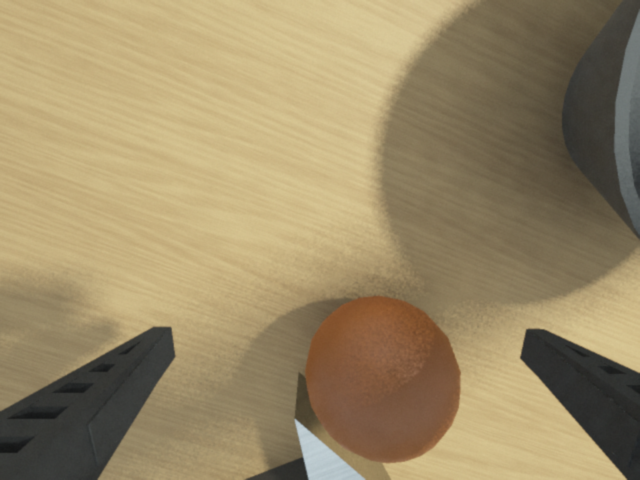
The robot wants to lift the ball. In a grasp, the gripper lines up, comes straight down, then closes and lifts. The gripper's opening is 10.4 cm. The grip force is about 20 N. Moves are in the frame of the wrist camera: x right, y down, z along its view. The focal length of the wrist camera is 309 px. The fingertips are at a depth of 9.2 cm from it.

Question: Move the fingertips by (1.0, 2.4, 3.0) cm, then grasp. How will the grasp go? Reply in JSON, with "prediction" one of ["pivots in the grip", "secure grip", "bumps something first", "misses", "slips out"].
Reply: {"prediction": "secure grip"}
